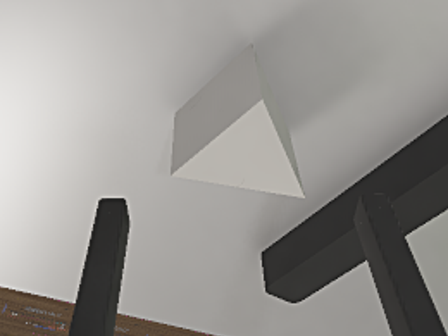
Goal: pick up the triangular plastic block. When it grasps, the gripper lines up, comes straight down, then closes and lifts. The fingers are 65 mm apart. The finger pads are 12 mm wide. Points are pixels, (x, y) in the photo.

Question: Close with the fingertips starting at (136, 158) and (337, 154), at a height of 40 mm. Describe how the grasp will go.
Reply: The fingers miss it, and close on air.
